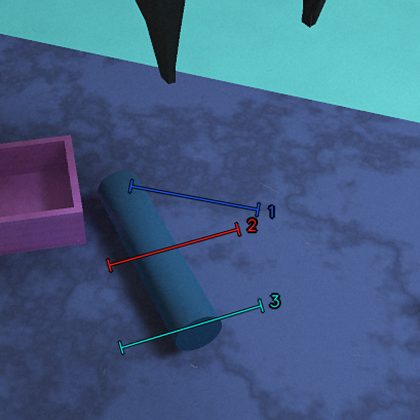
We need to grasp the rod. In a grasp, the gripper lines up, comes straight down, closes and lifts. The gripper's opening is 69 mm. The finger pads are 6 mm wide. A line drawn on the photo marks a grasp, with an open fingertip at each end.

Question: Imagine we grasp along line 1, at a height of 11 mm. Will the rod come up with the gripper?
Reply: No.
